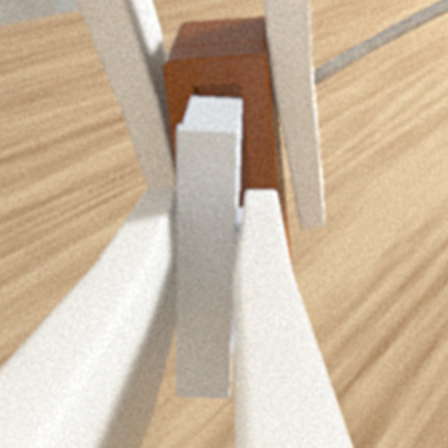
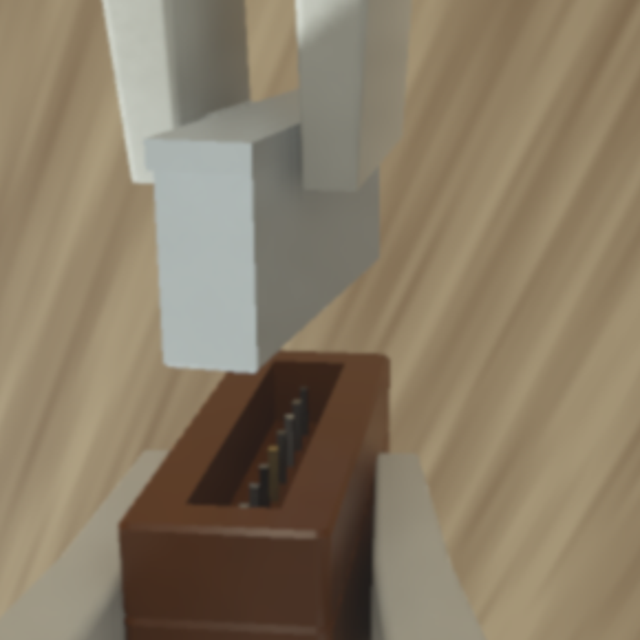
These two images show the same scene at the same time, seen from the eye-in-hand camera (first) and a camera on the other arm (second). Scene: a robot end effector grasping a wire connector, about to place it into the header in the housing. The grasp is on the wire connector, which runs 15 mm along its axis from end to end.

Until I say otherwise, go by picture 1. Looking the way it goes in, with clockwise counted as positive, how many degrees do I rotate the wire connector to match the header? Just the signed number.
-7
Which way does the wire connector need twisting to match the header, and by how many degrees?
Counterclockwise, 7°
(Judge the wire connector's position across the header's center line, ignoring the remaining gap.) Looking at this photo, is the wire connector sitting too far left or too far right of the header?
It's sitting too far left.
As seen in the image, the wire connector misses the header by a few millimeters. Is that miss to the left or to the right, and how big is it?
To the left, 1.7 mm
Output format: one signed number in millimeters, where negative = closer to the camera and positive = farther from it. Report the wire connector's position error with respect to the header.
-1.3
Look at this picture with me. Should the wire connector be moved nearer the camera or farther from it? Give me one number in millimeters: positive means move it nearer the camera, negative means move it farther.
-1.3 mm
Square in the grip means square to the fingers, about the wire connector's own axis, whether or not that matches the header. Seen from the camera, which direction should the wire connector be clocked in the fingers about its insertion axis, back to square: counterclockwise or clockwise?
counterclockwise
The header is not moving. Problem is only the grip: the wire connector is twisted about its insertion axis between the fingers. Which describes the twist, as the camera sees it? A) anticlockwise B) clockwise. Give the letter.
B
